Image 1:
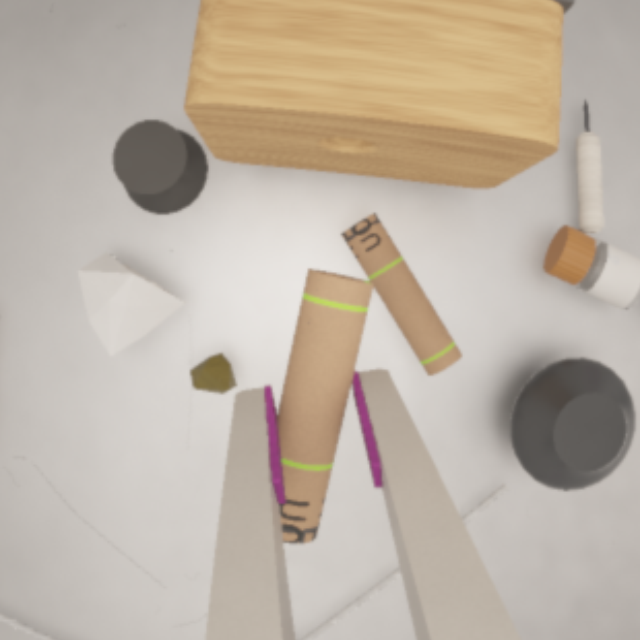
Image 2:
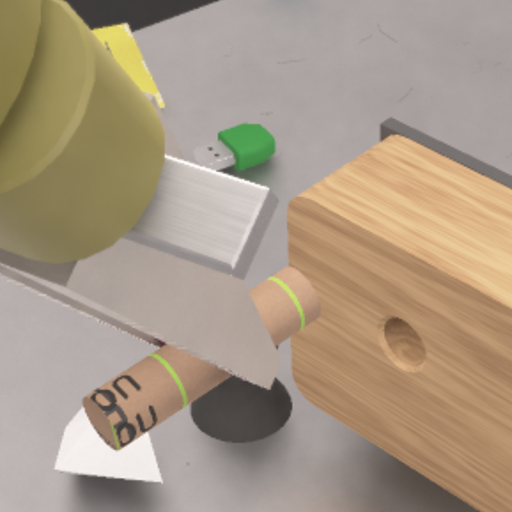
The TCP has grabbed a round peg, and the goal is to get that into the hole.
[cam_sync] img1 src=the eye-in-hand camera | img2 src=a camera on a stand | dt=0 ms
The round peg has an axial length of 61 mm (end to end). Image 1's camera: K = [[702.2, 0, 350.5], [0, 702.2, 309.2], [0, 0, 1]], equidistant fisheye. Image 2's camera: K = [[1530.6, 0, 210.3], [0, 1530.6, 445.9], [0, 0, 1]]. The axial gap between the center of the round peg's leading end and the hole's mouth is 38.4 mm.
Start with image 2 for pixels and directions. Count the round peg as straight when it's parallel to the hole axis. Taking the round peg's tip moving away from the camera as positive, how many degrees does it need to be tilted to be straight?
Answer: 9°
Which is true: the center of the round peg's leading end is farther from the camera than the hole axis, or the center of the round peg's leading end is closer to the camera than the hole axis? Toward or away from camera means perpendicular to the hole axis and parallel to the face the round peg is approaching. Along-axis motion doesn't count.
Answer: Closer
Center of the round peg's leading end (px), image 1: (341, 276)
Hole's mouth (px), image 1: (348, 145)
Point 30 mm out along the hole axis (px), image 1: (338, 250)
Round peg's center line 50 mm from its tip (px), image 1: (294, 488)
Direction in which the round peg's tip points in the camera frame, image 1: [0.22, -0.97, -0.10]
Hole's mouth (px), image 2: (401, 344)
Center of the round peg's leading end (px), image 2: (301, 293)
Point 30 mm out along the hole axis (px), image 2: (327, 399)
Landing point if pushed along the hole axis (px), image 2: (404, 221)
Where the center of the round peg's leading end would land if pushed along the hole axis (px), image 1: (357, 105)
